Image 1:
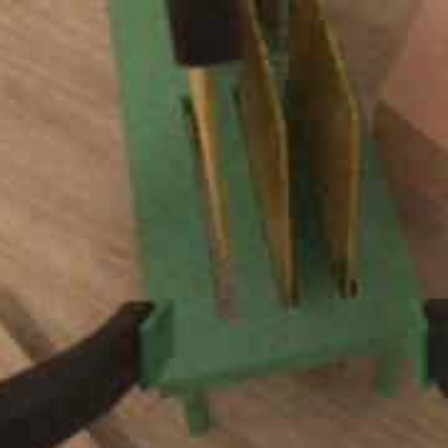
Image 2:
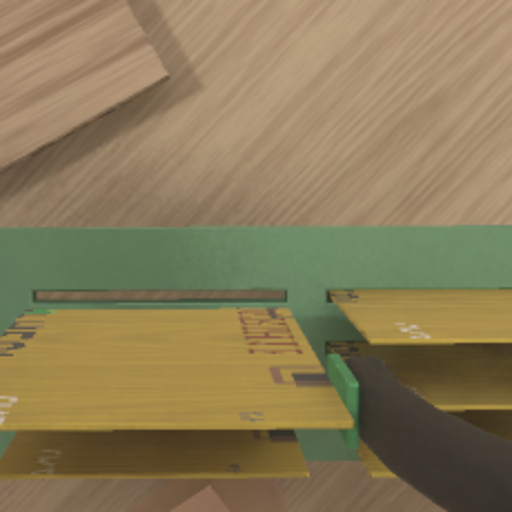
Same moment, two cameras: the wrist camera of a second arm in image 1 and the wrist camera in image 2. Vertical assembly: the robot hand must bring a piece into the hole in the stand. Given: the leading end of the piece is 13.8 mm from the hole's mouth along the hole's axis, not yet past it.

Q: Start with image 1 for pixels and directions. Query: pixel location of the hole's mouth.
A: [207, 197]

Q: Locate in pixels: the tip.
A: [206, 156]

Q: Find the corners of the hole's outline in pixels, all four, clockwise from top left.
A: [182, 96], [194, 94], [237, 317], [223, 320]

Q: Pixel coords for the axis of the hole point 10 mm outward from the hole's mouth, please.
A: [203, 168]

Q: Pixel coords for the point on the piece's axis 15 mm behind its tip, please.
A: [199, 106]

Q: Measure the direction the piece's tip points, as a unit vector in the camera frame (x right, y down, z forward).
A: [-0.03, 0.65, 0.76]

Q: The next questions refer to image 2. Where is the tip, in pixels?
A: [157, 311]

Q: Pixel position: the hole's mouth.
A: [159, 297]

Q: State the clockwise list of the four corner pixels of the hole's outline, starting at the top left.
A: [32, 291], [287, 290], [287, 302], [32, 303]

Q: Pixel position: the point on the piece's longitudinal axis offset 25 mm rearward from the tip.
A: [153, 334]

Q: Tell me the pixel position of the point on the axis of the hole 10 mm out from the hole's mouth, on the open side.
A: [158, 304]

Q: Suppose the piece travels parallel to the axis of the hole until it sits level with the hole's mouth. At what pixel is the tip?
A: [159, 301]

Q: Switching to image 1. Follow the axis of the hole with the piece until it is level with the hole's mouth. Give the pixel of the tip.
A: [211, 197]

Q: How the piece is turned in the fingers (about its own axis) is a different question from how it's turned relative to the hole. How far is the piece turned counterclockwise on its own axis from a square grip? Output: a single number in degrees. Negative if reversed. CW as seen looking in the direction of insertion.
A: 0

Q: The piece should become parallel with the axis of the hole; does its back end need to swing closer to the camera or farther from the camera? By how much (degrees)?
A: 0°
